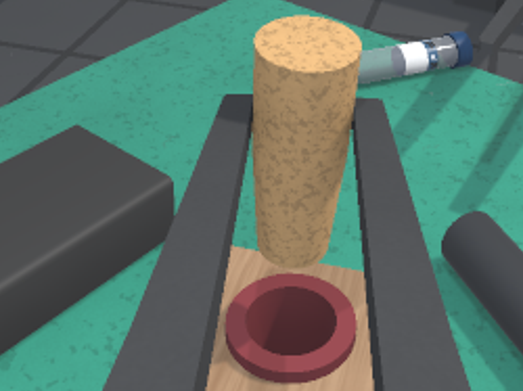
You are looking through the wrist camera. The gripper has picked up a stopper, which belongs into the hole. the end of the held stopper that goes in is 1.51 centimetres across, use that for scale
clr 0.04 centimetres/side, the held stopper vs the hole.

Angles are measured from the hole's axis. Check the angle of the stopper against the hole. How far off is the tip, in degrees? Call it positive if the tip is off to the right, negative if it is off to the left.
-2°

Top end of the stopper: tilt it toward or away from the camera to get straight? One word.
away
